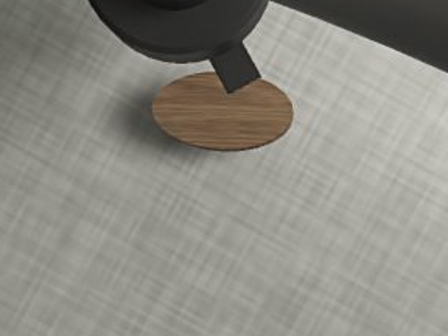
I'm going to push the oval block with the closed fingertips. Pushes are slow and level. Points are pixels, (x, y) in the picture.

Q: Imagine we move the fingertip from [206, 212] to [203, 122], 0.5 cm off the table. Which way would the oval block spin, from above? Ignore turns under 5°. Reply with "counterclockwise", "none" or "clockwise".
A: clockwise
